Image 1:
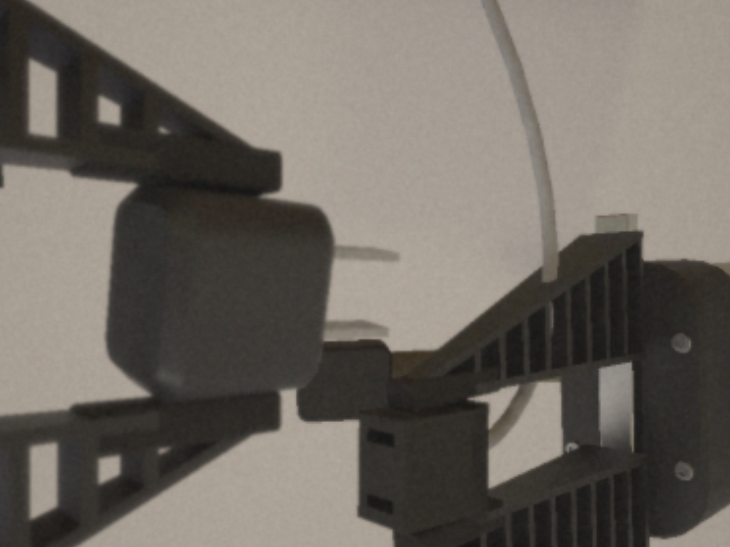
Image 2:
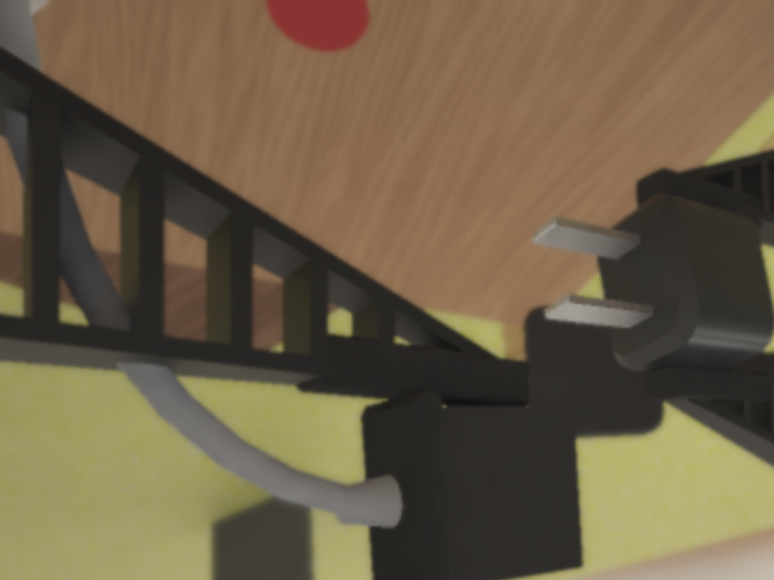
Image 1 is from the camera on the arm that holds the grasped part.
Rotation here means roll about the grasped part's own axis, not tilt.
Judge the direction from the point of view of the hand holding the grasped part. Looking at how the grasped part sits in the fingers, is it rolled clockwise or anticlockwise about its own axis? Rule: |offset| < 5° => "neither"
clockwise
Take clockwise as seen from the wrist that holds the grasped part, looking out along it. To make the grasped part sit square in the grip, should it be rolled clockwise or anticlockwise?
anticlockwise
